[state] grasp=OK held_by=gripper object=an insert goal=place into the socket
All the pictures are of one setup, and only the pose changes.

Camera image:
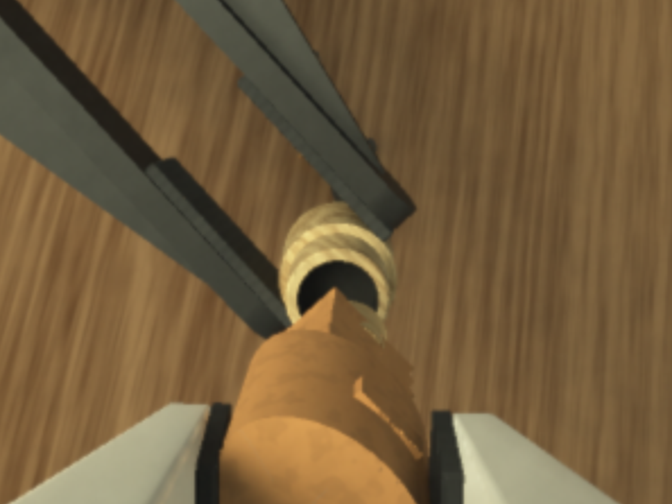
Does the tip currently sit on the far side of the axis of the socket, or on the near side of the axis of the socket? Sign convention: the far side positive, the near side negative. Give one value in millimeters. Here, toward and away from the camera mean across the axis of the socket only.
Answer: 1.1
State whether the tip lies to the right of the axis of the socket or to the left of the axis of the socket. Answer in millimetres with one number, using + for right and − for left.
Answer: 1.7
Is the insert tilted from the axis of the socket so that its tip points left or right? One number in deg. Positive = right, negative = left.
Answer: 2.8
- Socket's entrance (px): [337, 299]
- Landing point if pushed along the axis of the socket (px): [348, 307]
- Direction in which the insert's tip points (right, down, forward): [0.08, -0.17, 0.98]

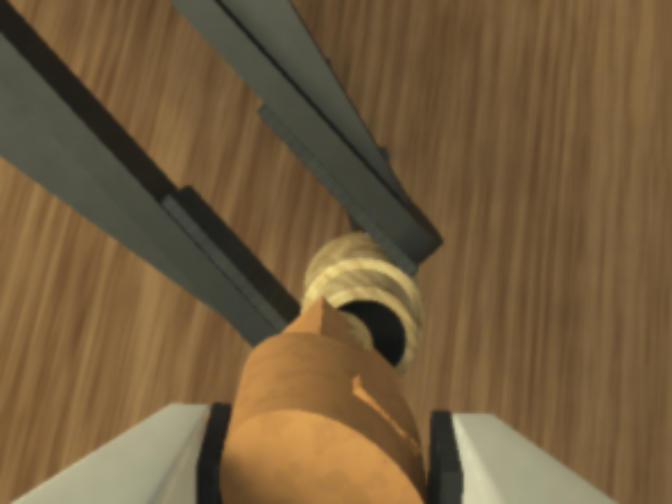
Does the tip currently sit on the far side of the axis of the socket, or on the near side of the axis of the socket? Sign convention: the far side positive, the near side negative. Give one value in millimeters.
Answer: -0.8
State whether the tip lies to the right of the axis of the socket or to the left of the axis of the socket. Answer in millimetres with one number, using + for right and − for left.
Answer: -4.3
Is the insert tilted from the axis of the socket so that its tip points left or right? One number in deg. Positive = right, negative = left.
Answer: 0.1
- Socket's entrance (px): [363, 340]
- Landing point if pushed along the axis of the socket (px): [334, 334]
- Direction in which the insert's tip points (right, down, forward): [0.03, -0.13, 0.99]

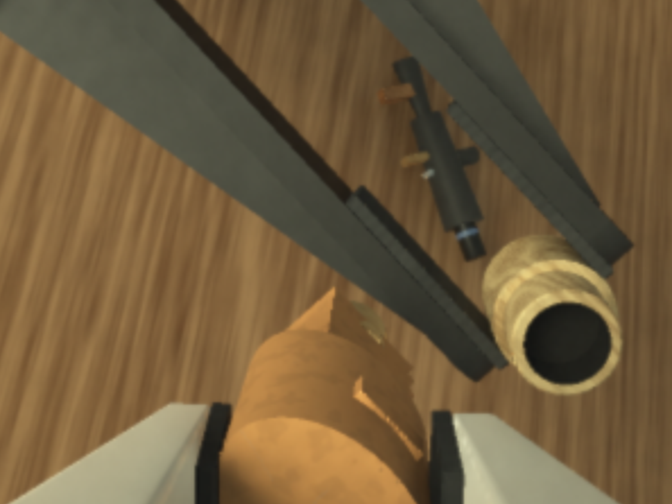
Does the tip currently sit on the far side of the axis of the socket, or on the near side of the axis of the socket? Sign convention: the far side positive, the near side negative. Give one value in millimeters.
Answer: -9.9
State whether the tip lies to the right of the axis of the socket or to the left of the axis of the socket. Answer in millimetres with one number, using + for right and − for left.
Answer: -29.8
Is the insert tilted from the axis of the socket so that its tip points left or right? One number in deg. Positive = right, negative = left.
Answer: 2.7
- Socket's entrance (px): [567, 343]
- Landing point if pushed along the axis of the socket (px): [348, 330]
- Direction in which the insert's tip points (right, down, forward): [0.08, -0.17, 0.98]

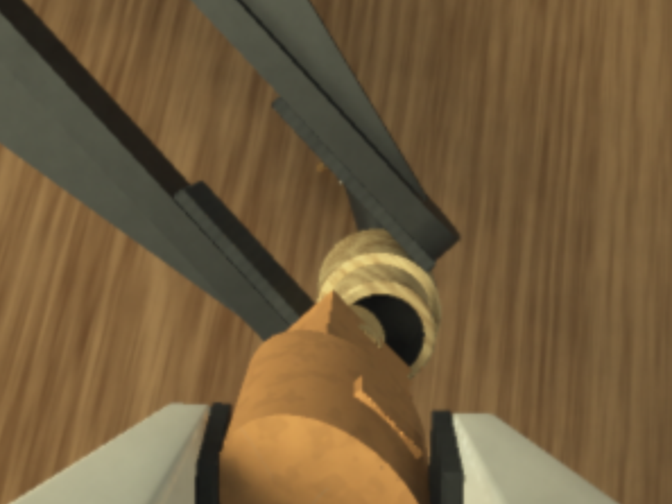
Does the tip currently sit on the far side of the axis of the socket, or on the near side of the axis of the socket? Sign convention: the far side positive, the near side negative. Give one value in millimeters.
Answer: -0.5
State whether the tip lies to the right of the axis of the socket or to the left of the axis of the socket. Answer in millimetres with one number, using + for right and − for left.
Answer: -4.9
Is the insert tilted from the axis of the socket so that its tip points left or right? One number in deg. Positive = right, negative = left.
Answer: 2.4
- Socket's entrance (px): [380, 335]
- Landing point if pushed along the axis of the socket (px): [346, 333]
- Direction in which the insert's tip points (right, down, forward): [0.07, -0.16, 0.98]

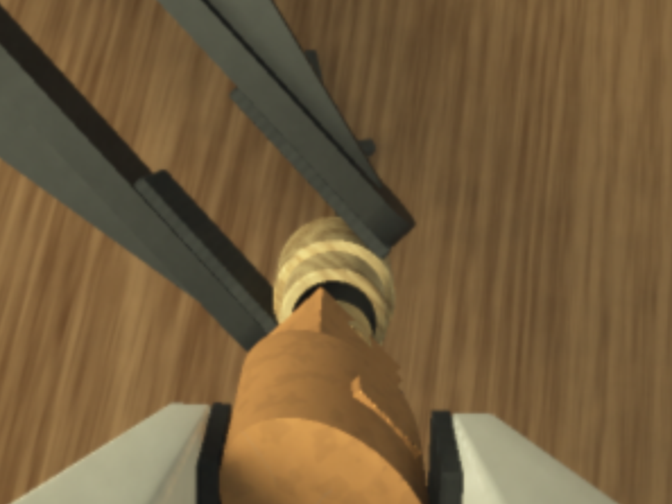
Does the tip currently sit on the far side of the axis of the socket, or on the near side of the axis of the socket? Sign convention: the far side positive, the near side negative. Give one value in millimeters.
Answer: 0.0
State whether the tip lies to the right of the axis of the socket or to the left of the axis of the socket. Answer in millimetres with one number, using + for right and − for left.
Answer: 0.0
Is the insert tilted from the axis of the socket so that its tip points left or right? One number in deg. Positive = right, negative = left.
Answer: 0.0
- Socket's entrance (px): [333, 321]
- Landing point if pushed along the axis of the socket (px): [333, 321]
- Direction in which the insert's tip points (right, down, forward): [0.03, -0.17, 0.98]

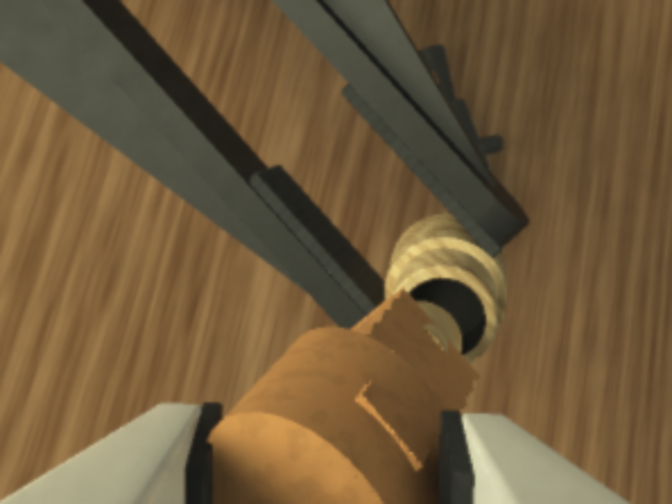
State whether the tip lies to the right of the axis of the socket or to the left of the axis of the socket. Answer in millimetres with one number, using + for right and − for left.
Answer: -2.0
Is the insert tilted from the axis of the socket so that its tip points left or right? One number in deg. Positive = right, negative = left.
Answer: 10.5
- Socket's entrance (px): [442, 318]
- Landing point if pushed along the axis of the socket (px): [429, 316]
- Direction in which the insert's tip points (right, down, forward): [0.33, -0.18, 0.93]

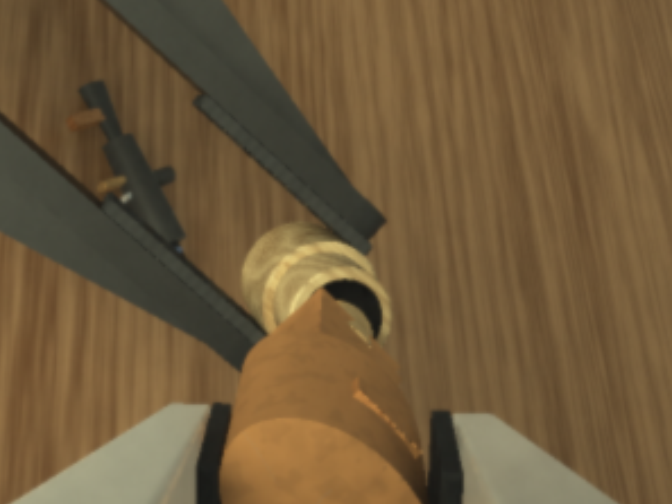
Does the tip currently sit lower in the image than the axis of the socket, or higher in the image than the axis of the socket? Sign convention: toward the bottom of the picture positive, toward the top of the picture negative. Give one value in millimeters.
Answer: 0.9
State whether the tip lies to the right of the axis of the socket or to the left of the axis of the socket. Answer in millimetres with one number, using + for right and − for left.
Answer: -1.7
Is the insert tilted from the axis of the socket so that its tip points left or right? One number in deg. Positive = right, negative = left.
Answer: 18.1
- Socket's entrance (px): [341, 320]
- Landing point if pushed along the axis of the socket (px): [330, 328]
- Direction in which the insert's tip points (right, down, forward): [0.03, -0.17, 0.98]
